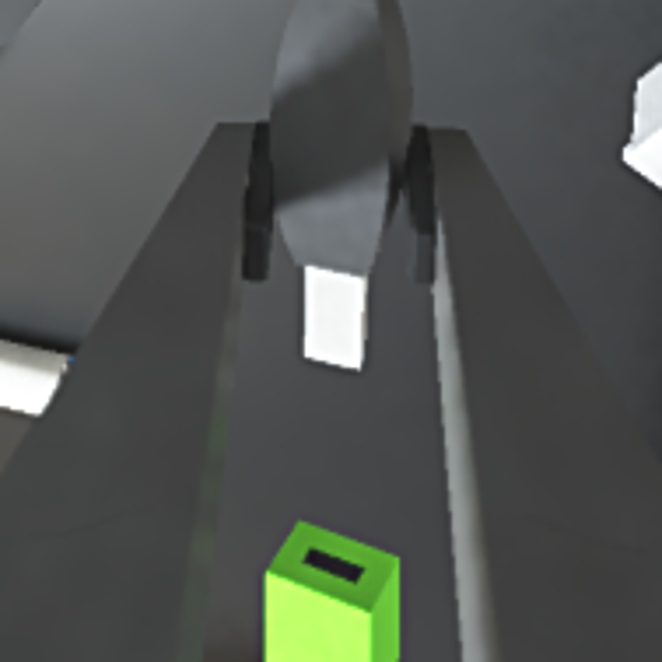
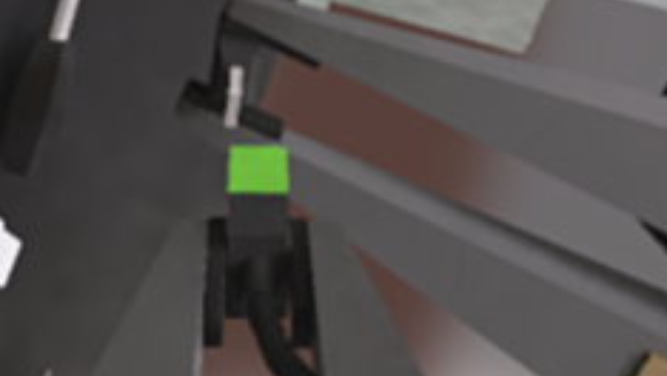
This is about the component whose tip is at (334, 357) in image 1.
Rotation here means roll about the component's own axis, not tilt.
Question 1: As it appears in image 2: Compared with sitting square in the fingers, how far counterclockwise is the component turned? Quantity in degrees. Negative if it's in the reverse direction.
+17
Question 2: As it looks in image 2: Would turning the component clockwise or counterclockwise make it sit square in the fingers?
clockwise
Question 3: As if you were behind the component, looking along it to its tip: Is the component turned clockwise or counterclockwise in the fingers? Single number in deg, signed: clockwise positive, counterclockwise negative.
+17
